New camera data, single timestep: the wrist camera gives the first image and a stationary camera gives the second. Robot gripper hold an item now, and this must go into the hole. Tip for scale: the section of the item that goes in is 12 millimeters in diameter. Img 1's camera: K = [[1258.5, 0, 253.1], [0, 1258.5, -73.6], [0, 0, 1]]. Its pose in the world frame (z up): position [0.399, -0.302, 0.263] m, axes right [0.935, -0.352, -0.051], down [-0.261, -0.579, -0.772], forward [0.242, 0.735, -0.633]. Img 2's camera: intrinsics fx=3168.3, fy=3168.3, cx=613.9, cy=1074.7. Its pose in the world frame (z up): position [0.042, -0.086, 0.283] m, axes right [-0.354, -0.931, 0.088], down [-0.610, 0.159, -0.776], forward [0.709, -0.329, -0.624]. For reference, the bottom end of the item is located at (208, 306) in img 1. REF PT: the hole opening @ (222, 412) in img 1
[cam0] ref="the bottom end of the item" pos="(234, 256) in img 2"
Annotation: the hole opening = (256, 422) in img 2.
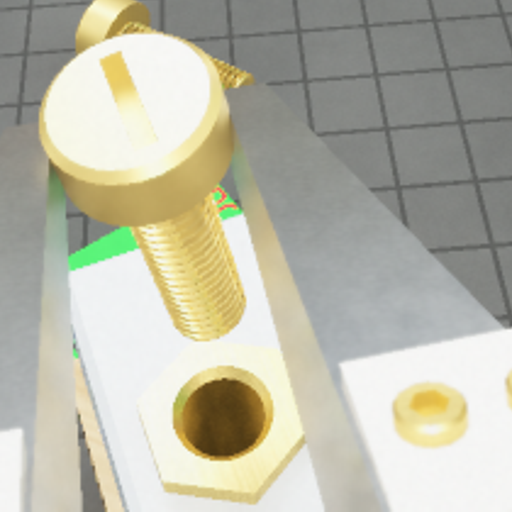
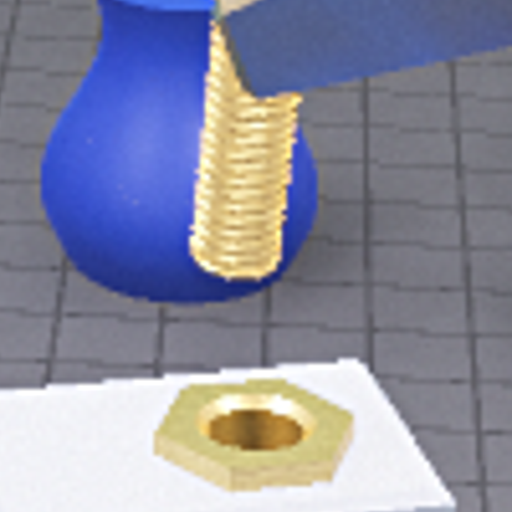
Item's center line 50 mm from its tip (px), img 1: (129, 105)
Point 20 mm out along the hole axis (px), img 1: (213, 341)
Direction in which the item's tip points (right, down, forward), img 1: [0.17, 0.70, 0.70]
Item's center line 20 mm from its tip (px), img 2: (249, 120)
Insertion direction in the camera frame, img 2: [-0.09, 0.78, 0.62]
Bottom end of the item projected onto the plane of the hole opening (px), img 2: (232, 422)
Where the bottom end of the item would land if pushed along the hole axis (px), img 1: (219, 393)
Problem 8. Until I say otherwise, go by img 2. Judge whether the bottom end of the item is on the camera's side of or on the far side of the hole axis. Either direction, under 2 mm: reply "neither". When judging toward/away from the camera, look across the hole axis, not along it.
neither
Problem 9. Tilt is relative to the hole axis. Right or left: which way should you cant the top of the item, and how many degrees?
Left, 5 degrees
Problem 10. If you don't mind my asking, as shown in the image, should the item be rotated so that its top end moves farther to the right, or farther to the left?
Its top end should move 5° farther to the left.
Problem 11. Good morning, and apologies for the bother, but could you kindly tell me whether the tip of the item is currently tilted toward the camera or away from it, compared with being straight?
Away
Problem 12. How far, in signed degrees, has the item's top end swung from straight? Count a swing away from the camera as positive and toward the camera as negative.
-7°
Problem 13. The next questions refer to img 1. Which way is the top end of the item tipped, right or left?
It's tipped left.
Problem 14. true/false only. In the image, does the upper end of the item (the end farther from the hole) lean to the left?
true
